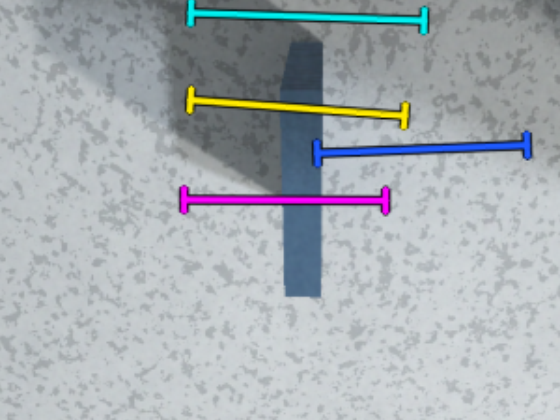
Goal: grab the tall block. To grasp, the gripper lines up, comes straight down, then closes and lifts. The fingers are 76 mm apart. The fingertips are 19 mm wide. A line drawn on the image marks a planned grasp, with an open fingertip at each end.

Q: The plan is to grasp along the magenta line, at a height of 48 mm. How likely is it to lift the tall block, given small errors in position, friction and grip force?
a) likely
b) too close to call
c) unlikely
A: a
